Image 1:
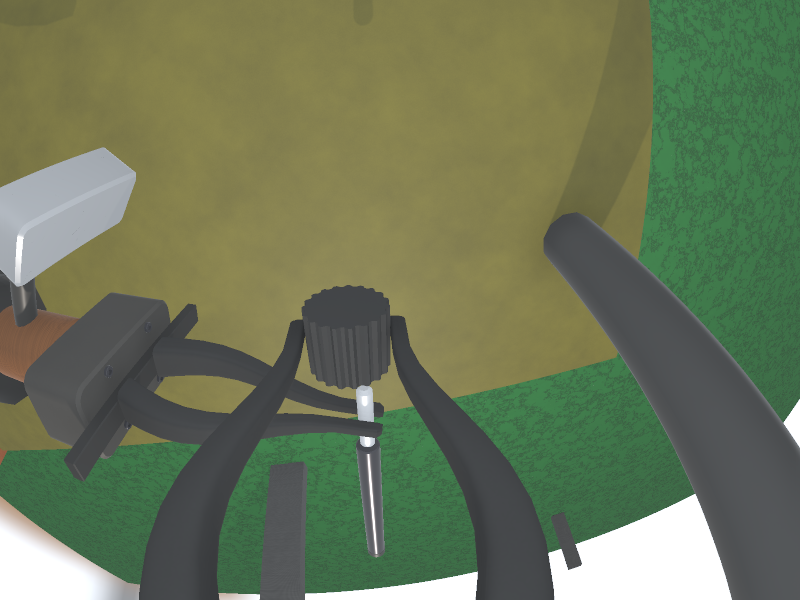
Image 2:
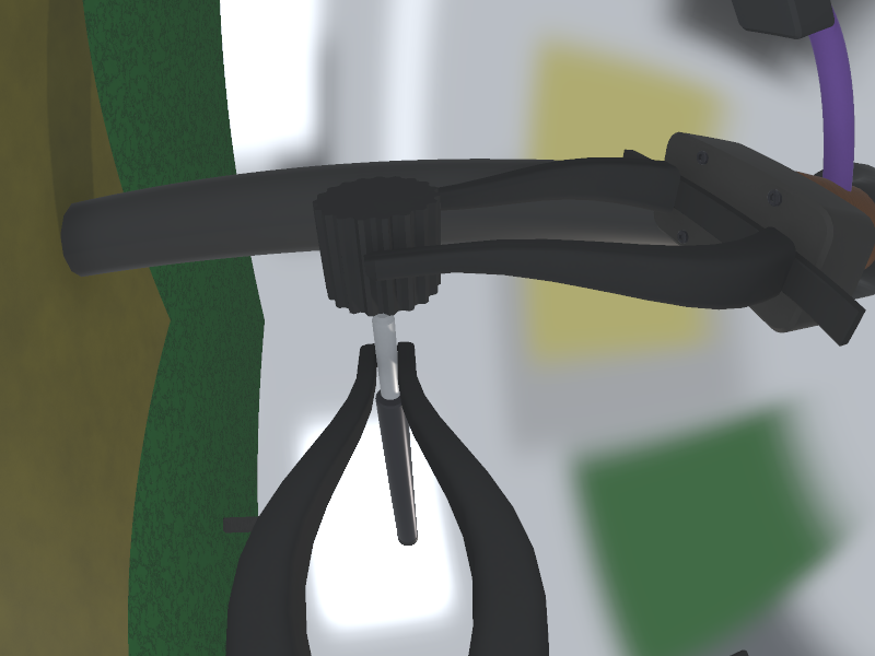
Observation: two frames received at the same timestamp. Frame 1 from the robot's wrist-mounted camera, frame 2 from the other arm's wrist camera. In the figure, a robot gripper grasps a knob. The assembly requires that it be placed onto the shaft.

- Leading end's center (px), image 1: (350, 362)
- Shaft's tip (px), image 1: (364, 387)
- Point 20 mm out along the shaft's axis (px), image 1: (361, 344)
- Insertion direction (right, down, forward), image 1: [0.01, 0.86, 0.52]
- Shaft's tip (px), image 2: (382, 314)
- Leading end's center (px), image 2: (383, 283)
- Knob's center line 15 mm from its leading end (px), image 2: (378, 229)
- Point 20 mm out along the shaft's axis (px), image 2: (376, 250)
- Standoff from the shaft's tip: 12.9 mm
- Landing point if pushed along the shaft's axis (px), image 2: (386, 323)
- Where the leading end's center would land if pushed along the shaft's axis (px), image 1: (352, 389)
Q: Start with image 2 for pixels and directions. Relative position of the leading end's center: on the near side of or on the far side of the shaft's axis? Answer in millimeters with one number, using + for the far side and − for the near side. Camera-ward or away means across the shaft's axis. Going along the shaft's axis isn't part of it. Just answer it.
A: -4.4
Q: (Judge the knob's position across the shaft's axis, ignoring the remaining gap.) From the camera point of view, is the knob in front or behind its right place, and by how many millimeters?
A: In front, 4.4 mm
